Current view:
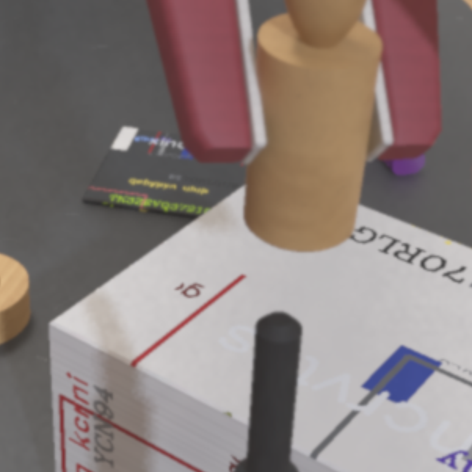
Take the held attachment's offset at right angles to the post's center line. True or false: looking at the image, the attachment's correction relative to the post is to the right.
False
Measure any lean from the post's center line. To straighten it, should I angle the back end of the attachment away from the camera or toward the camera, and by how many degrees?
Away from the camera, 2.8 degrees
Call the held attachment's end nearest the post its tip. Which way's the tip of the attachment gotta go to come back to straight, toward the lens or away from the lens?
Toward
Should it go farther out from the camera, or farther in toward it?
Farther in toward the camera, 5.3 mm.
